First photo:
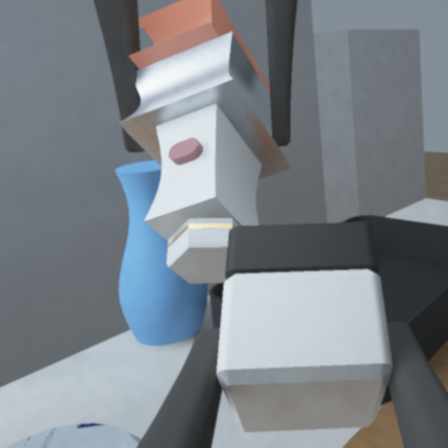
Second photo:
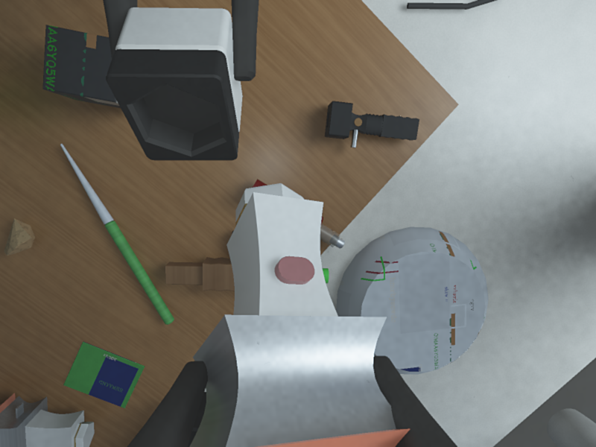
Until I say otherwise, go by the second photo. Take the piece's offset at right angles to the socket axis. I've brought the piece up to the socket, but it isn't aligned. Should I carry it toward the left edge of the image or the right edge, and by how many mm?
The left edge, 23.2 mm
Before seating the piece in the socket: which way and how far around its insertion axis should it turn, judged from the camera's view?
counterclockwise 21°
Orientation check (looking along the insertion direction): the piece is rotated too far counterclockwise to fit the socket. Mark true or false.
False
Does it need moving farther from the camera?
No.
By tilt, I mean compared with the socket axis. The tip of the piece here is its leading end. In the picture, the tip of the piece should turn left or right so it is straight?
right
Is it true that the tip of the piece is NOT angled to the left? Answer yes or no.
no
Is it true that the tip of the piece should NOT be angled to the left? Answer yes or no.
yes
